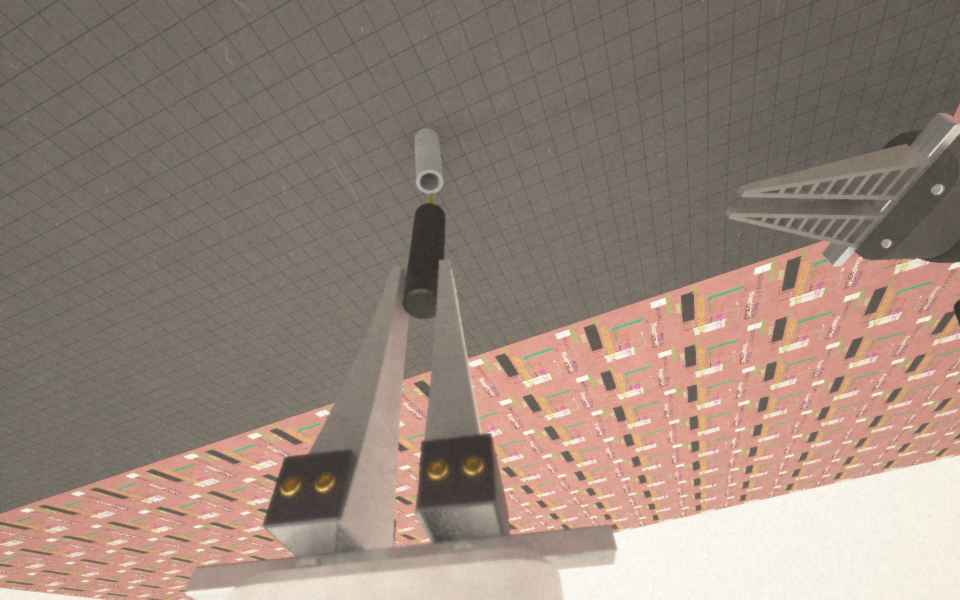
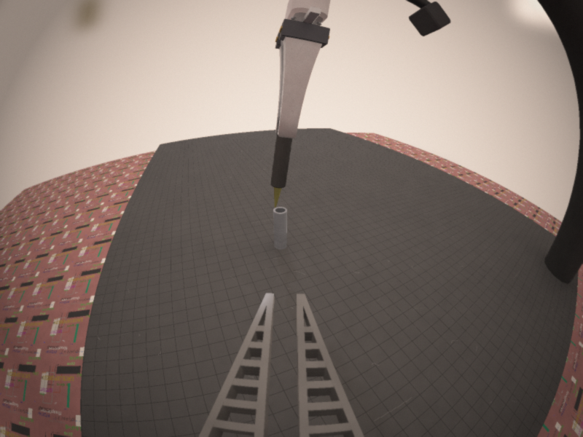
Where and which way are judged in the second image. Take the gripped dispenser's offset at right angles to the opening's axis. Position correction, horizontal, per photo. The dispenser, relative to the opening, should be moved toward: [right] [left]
Right

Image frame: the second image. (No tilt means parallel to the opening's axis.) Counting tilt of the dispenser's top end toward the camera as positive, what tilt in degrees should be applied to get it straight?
4°

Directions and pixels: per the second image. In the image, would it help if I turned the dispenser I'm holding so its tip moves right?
Yes

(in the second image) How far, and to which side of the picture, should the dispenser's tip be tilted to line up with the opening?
7° to the right
